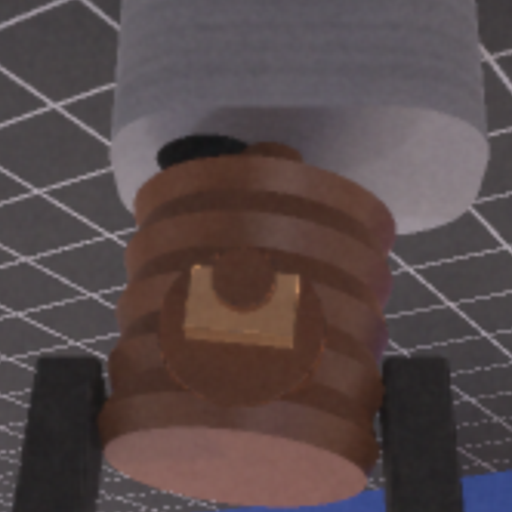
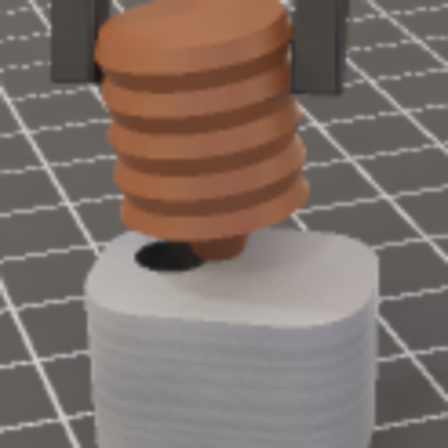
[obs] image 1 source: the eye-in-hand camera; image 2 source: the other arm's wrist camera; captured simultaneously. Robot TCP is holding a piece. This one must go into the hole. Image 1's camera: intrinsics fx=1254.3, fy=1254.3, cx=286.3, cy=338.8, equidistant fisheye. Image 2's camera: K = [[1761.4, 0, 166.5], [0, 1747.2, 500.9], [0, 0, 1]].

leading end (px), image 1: [272, 158]
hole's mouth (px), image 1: [208, 160]
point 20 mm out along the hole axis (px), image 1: [204, 313]
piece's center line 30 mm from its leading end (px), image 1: [244, 392]
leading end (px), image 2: [220, 252]
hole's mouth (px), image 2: [172, 255]
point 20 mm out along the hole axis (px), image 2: [167, 142]
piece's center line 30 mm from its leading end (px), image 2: [198, 76]
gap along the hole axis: 0.5 mm
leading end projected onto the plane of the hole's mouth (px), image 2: [220, 255]
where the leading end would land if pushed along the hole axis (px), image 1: [272, 154]
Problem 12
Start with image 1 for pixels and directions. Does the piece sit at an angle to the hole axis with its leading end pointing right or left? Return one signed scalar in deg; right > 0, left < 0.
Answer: 6
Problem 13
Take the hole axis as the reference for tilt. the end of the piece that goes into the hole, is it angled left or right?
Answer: right
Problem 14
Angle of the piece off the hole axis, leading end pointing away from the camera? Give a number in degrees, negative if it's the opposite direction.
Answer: 1
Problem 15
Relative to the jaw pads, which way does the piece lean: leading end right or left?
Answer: right
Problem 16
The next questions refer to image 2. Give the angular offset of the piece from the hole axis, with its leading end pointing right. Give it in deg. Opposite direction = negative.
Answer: 5
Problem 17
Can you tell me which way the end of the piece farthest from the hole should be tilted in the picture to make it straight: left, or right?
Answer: Right
